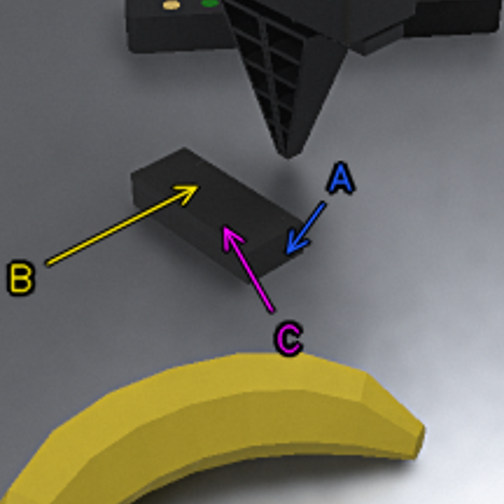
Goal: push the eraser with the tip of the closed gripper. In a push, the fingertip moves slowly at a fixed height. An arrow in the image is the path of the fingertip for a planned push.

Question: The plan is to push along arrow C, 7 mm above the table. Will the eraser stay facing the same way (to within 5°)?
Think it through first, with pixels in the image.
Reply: The push goes from (271, 310) to (225, 229).
In the image, it goes mostly up.
The center of mass is at (215, 212).
The push's line passes through the center of mass.
Pushing up, through the center of mass, slides it with almost no turn.
Answer: Yes
